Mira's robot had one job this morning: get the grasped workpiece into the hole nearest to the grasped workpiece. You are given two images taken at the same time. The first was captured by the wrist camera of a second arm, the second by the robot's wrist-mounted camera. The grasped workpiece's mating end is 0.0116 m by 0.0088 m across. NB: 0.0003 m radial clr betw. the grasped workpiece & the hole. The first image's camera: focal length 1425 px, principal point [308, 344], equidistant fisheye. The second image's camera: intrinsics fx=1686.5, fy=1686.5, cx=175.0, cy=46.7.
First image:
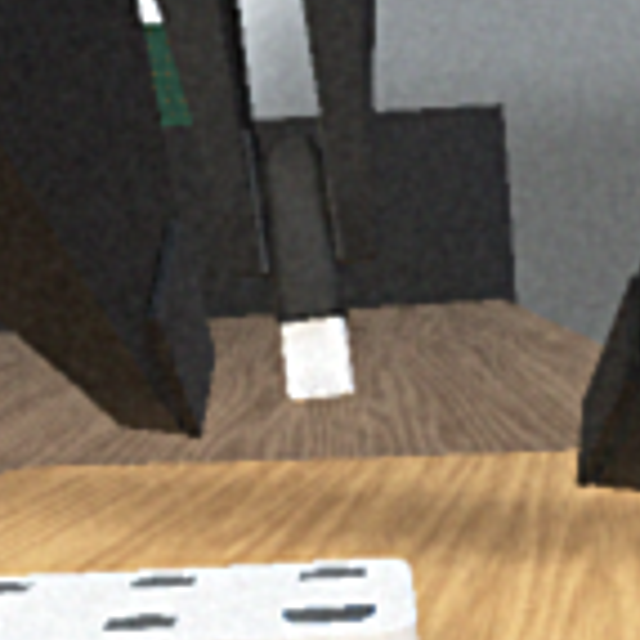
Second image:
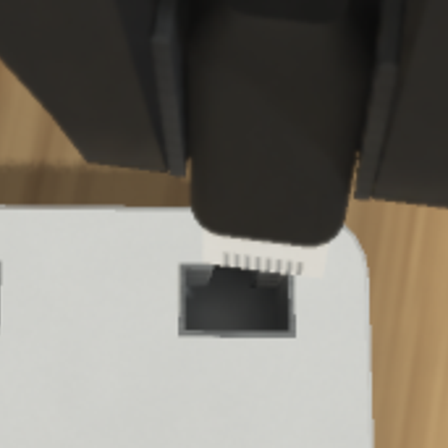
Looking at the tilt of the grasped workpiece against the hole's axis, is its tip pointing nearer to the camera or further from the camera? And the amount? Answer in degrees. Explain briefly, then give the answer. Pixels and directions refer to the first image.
If it were straight, the grasped workpiece would be seen about 83° from end-on
It's seen about 94° from end-on
Its tail end leans 94 - 83 = 11° further from the camera, so its tip points nearer to the camera
So: 11 deg nearer

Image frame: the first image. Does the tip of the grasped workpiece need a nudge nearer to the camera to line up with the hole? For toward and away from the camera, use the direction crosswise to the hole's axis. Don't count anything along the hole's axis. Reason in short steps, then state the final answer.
Tip at [322, 395], hole at [332, 573]
Gap along the axis ≈ 36.2 mm
Pushed straight in, it lands at [334, 572]
Its miss has a component of 1.2 px further from the camera
Scale that way ≈ 1.19 px/mm
Offset = 1.2 / 1.19 = 1.0 mm
So: yes

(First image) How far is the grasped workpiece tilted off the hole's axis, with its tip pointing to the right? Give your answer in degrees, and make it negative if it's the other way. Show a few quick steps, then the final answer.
Tip at [322, 395]
50 mm back along its center line: [293, 152]
If it were straight, that would be at [304, 143]
The difference has a component of 11.9 px to the left
At about 4.99 px/mm, that's 11.9 / 4.99 = 2.4 mm
Its tail end leans asin(2.4 / 50) = 3° that way, so its tip points to the right
So: 3

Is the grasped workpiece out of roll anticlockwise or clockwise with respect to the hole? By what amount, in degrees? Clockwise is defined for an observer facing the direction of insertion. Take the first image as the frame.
8 deg clockwise

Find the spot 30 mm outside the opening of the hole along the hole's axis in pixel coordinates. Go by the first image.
[322, 427]

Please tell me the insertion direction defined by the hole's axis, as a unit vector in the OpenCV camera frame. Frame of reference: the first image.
[0.07, 0.99, 0.08]

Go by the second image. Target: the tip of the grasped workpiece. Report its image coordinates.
[266, 239]

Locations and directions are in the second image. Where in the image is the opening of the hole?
[237, 300]

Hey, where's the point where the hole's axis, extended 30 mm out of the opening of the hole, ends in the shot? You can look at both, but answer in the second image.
[258, 259]

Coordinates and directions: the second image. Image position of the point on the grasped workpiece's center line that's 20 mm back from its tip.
[273, 156]

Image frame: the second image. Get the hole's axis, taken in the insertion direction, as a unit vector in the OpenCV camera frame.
[-0.04, 0.28, 0.96]

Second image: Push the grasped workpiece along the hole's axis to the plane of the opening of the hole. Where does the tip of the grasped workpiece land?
[239, 291]

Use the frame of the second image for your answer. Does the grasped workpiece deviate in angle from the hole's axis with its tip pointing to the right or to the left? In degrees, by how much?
3 deg right

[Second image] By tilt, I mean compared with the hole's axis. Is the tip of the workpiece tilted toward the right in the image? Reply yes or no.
yes
